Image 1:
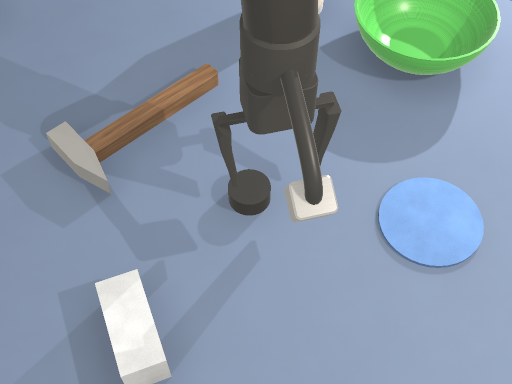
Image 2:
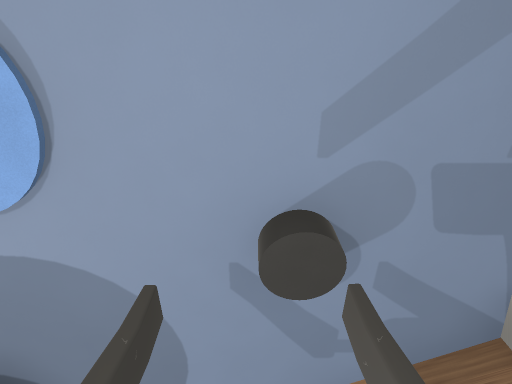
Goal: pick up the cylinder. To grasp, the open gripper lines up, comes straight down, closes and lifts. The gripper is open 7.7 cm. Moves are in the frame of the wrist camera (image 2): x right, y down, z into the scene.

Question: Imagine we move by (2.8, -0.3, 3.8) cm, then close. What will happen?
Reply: It's held firmly, and lifts cleanly.

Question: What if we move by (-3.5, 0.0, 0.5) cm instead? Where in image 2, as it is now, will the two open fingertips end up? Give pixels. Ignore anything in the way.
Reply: (84, 298) and (261, 297)

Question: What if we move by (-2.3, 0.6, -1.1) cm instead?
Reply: (90, 329) and (294, 328)

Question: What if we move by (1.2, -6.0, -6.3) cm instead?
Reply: (113, 122) and (501, 122)

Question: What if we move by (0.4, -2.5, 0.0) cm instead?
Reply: (170, 241) and (354, 240)

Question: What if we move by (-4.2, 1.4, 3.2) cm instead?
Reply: (101, 305) and (247, 304)

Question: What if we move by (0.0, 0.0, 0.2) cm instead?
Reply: (161, 300) and (343, 299)

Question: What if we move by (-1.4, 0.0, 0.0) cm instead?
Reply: (127, 302) and (312, 301)

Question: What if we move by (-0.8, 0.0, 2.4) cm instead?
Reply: (160, 284) and (313, 283)
